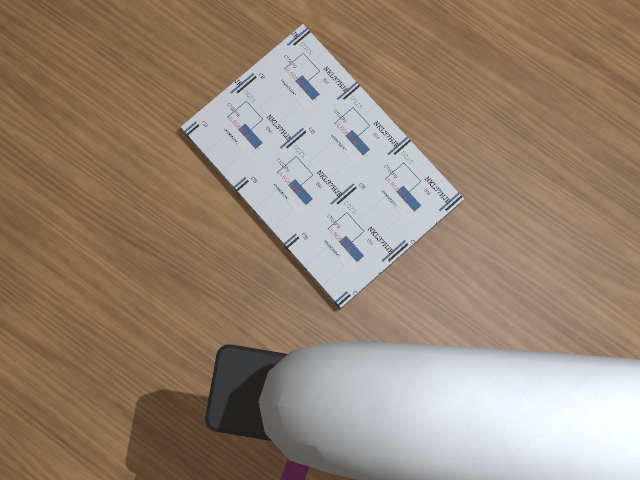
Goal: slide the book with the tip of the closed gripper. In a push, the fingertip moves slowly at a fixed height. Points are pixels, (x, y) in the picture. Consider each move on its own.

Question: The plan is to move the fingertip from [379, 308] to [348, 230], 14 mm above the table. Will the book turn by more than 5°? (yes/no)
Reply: no

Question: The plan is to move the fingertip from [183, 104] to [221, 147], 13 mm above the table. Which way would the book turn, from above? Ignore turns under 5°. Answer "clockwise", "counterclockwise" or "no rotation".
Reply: counterclockwise

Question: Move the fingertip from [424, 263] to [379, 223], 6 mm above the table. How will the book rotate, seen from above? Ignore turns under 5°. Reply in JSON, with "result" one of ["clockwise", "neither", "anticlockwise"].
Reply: {"result": "neither"}

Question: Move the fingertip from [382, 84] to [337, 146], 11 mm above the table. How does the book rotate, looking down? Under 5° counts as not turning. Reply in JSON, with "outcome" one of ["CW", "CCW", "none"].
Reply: {"outcome": "none"}

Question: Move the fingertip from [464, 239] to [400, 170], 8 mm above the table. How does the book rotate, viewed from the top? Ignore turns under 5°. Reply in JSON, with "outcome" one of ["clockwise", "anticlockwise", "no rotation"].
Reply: {"outcome": "anticlockwise"}

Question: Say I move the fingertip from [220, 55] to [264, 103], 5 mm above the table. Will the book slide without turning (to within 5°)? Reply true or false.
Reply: true

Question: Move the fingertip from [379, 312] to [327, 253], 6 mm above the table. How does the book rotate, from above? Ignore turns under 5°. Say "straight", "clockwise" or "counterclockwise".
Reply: clockwise

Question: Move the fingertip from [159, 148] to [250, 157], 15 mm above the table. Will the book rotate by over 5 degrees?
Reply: Yes.

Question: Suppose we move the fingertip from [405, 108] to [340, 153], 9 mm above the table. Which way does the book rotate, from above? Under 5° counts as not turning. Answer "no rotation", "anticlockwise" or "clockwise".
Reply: no rotation

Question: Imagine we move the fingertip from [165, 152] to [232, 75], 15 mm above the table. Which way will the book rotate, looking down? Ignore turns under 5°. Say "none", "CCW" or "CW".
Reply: CW

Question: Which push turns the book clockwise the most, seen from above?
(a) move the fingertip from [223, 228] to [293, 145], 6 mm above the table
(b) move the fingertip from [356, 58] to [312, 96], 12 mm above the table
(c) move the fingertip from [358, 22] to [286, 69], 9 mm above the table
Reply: (a)

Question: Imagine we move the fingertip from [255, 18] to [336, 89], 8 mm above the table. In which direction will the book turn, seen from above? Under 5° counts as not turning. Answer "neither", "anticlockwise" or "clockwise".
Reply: clockwise
